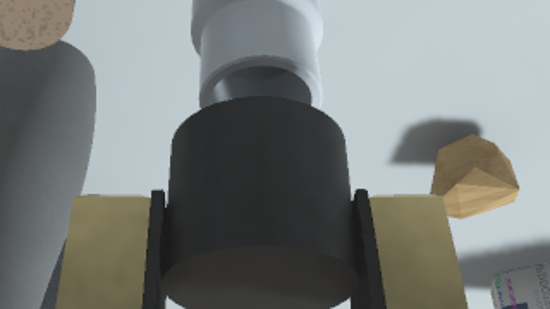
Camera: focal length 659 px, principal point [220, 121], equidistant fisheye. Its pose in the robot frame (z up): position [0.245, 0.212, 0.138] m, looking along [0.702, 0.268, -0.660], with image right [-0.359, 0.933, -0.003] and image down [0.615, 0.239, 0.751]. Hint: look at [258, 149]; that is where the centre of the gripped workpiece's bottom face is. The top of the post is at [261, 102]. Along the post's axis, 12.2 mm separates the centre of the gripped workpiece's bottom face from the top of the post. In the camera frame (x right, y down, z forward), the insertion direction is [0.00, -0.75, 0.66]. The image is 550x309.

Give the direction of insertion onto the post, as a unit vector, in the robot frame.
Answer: [0.00, 0.00, -1.00]
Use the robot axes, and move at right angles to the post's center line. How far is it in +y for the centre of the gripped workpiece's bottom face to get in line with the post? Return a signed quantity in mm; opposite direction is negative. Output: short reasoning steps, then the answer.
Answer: Move right ≈ 0.8 mm, along [-0.43, 0.90, 0.00]
Move away from the camera ≈ 2.7 mm, along [0.90, 0.43, 0.00]
y: 0.8 × 0.9 + 2.7 × 0.43 = 1.9 mm
=> 1.9
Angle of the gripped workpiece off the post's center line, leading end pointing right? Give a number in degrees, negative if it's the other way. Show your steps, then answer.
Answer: Leading end at [258, 149]
20 mm back along its center line: [260, 272]
If it were straight, that would be at [263, 267]
The difference has a component of 3.2 px left
At about 7.54 px/mm, that's 3.2 / 7.54 = 0.4 mm
Its rear end leans asin(0.4 / 20) = 1° that way, so its leading end points right
=> 1
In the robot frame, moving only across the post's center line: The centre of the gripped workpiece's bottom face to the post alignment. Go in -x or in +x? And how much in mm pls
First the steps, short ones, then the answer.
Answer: Move right ≈ 0.8 mm, along [-0.43, 0.90, 0.00]
Move away from the camera ≈ 2.7 mm, along [0.90, 0.43, 0.00]
x: 0.8 × -0.43 + 2.7 × 0.9 = 2.1 mm
=> +x, 2.1 mm
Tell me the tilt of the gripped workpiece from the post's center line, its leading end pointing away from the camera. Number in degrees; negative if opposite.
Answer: -4
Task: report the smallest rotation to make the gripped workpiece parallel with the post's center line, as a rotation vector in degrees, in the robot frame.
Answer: [1, -4, 0]
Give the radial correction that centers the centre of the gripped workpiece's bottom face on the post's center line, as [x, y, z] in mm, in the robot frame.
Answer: [2.1, 1.9, 0.0]
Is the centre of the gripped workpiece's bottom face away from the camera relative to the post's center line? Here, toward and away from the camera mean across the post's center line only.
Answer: No
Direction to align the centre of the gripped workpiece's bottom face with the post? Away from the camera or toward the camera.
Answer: Away
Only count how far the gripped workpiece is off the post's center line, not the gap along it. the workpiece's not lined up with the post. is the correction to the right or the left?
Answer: to the right
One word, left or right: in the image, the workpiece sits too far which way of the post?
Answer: left
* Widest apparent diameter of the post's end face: 119 px
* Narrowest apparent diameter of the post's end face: 81 px
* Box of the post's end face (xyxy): [201, 59, 320, 140]
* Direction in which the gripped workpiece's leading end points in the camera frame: [0.02, -0.80, 0.60]
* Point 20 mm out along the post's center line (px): [266, 203]
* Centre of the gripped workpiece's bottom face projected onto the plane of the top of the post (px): [255, 91]
